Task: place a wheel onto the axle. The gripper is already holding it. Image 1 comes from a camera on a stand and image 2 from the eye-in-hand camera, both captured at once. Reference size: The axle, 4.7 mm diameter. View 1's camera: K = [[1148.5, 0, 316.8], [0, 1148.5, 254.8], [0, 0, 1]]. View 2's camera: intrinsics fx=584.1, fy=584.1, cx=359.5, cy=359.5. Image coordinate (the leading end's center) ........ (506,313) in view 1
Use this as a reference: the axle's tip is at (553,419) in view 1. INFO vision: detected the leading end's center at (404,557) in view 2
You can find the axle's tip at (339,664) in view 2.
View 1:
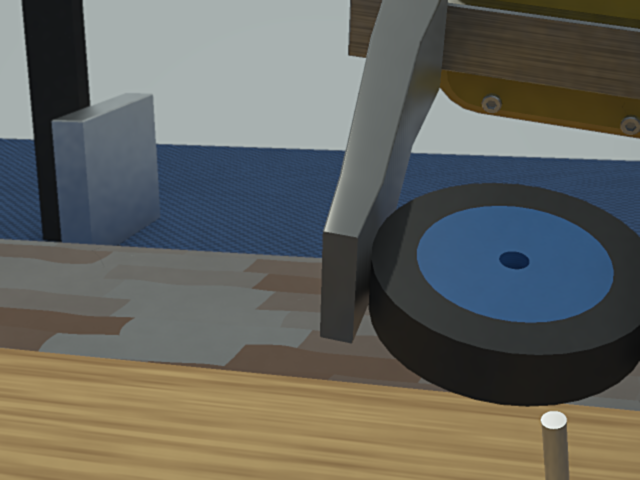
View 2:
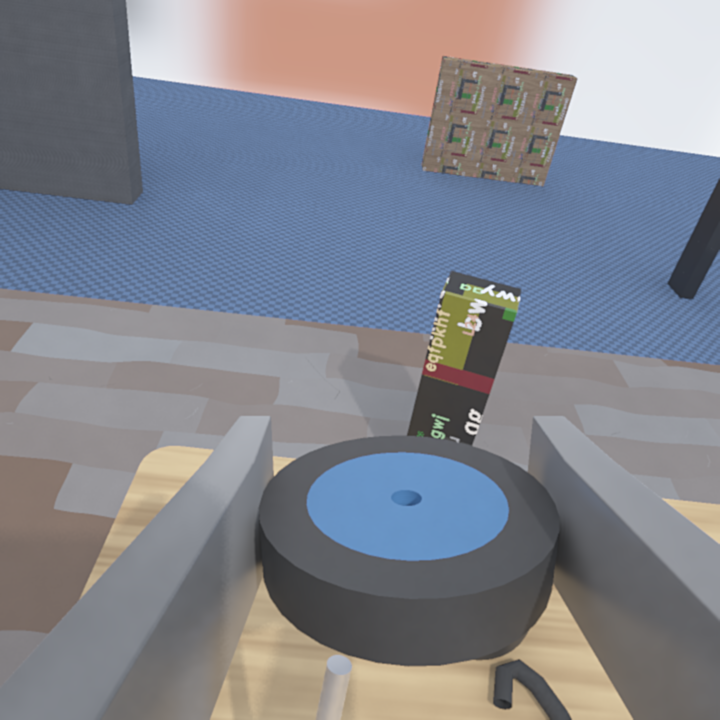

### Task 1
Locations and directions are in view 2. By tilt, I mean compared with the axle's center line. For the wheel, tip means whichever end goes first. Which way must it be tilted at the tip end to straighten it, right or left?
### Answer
left
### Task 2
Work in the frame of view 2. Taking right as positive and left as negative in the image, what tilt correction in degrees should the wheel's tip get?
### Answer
-10°
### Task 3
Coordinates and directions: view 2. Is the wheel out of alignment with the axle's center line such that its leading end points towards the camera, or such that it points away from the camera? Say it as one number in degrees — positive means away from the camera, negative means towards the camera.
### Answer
3
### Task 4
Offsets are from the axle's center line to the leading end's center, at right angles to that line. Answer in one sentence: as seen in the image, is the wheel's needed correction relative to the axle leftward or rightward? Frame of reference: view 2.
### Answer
Its needed correction is leftward.
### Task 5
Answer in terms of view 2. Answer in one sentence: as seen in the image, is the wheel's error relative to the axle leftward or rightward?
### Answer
Its error is rightward.
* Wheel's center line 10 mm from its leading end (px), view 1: (513,268)
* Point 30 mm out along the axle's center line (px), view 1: (546,294)
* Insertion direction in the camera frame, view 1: [0.16, 0.81, 0.57]
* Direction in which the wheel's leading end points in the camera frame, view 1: [-0.02, 0.81, 0.59]
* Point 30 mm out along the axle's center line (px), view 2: (369,524)
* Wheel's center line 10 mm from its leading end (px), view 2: (406,507)
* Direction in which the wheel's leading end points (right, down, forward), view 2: [0.00, 0.95, 0.30]
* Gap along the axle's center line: 25.0 mm
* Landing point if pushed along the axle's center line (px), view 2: (377,671)
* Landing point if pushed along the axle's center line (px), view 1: (515,415)
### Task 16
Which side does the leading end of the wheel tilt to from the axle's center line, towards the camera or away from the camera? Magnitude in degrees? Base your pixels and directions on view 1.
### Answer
0 deg
